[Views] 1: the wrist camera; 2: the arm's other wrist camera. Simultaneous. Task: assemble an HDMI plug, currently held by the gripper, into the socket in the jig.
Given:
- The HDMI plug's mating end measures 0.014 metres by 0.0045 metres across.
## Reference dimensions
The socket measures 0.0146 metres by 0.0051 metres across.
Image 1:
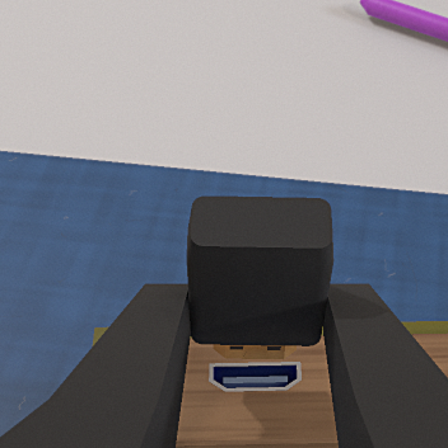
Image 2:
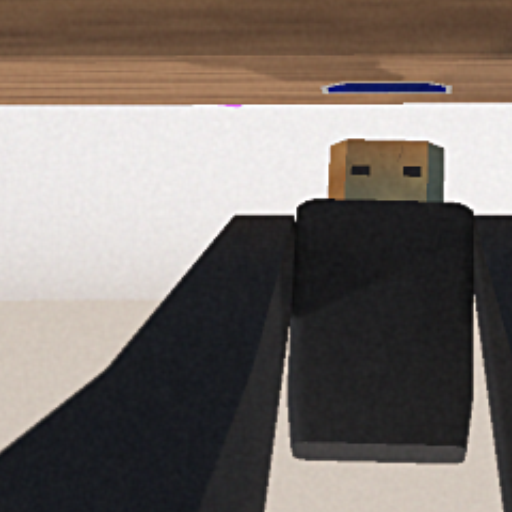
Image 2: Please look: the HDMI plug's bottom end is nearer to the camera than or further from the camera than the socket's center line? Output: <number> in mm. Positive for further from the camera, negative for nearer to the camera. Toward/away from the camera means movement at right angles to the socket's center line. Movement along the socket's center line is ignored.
0.0

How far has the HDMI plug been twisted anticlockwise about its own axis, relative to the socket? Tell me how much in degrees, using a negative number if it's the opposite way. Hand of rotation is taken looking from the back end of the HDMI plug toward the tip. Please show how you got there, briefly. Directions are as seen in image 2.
Across its tip, its midline runs from [330, 145] to [444, 148]
Matched to the socket, that would run from [330, 146] to [444, 147]
So it's rolled about 2° clockwise
Answer: -2

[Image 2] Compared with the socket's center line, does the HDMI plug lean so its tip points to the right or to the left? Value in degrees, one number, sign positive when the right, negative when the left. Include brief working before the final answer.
Tip at [387, 147]
30 mm back along its center line: [380, 383]
If it were straight, that would be at [387, 394]
The difference has a component of 6.6 px to the left
At about 8.57 px/mm, that's 6.6 / 8.57 = 0.8 mm
Its back end leans asin(0.8 / 30) = 2° that way, so its tip points to the right
Answer: +2

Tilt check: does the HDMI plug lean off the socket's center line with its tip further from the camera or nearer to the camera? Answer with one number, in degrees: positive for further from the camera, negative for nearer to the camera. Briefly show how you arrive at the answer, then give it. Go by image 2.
If it were straight, the HDMI plug would be seen about 80° from end-on
It's seen about 64° from end-on
Its back end leans 80 - 64 = 16° nearer to the camera, so its tip points further from the camera
Answer: +16

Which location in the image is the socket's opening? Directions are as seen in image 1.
[255, 376]

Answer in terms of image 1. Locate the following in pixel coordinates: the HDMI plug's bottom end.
[254, 347]

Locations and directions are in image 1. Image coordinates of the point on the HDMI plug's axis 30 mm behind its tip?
[259, 252]

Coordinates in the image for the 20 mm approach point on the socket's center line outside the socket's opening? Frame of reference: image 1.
[255, 294]

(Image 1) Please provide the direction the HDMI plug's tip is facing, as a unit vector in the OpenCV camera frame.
[-0.03, 0.51, 0.86]

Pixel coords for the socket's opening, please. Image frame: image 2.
[386, 87]

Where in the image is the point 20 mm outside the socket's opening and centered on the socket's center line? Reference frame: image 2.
[386, 249]

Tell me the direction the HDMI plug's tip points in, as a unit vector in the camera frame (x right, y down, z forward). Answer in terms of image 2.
[0.03, -0.92, 0.40]

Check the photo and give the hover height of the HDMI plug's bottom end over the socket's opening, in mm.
7.4 mm

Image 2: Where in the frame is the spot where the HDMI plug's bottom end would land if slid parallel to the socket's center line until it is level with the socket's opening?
[387, 87]

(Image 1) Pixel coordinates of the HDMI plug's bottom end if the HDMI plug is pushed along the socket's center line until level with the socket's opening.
[254, 376]
